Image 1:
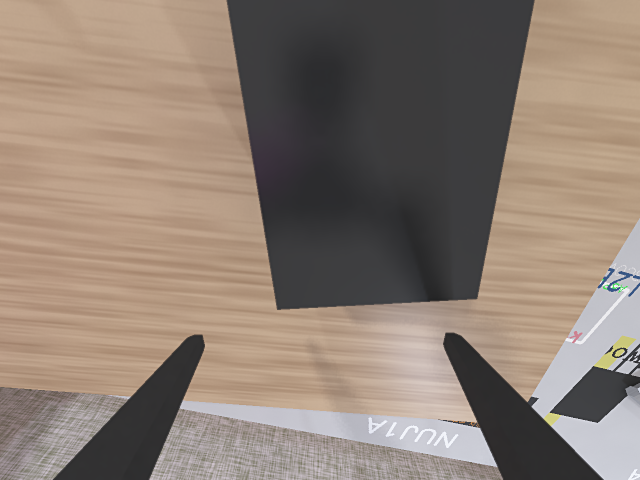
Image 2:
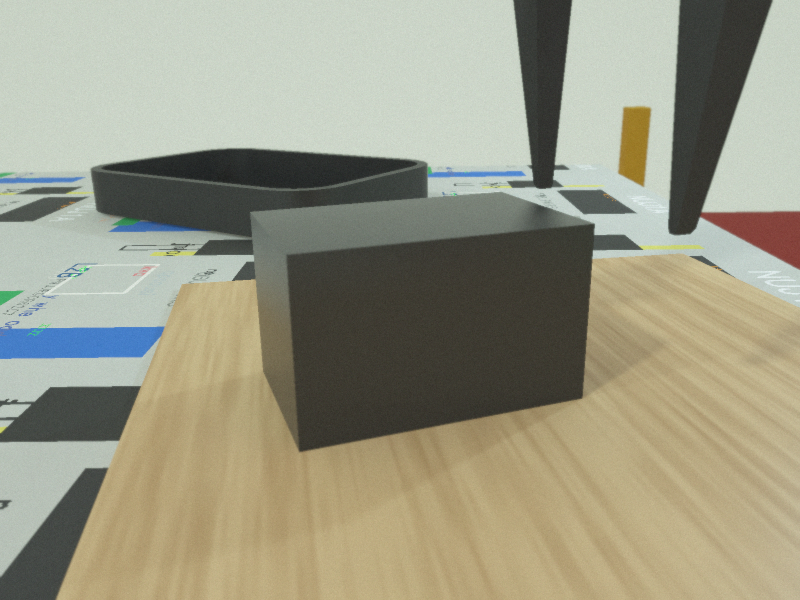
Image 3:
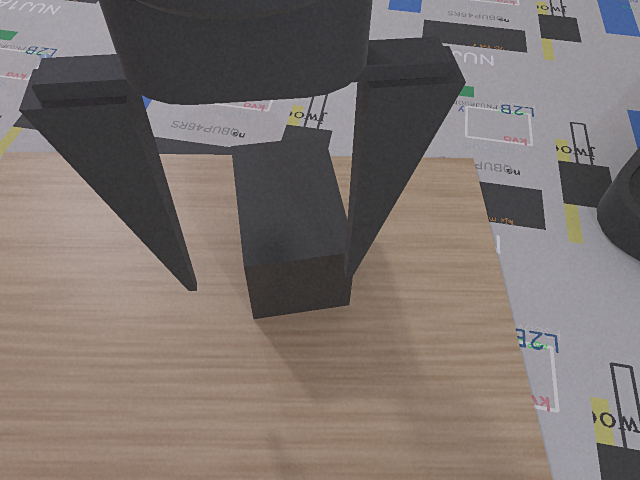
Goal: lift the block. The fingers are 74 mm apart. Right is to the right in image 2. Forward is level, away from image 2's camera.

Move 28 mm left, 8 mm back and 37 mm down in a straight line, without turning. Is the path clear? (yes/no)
no
